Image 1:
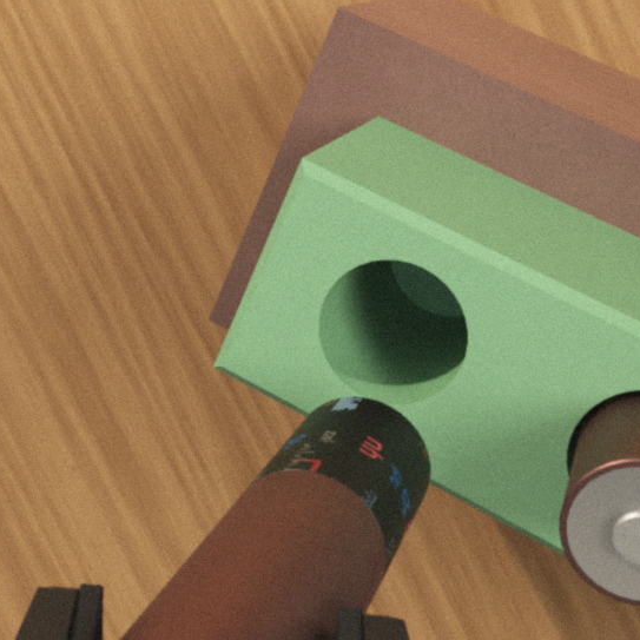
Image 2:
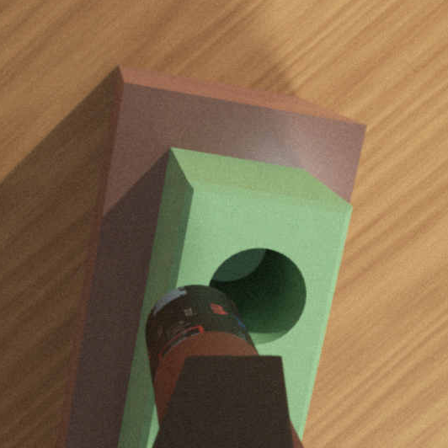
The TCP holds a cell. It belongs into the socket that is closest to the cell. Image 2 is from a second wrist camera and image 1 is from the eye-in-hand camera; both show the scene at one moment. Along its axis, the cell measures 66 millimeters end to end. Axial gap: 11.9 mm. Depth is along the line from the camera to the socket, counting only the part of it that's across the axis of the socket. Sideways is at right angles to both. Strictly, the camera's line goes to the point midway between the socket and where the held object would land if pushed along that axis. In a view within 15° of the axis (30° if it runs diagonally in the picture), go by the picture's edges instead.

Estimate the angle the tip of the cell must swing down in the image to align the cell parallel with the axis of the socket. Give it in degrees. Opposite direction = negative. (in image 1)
-0.4

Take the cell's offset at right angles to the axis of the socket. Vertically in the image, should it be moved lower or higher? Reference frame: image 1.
Higher

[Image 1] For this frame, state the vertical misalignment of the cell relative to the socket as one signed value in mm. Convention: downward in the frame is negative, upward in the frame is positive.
-14.2 mm

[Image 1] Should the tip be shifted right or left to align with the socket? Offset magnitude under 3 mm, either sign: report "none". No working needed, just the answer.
none

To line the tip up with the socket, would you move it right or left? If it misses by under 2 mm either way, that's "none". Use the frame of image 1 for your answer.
none

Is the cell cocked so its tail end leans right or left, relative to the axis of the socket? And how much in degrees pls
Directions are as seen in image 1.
Right, 0.1 deg
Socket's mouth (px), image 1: (391, 333)
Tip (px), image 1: (361, 462)
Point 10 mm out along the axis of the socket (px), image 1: (373, 355)
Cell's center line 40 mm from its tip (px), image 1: (263, 609)
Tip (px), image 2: (193, 330)
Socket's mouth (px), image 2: (256, 296)
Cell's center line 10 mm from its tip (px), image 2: (199, 350)
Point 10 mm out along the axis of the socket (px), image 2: (265, 313)
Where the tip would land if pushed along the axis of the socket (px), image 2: (187, 309)
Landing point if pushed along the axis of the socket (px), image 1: (382, 429)
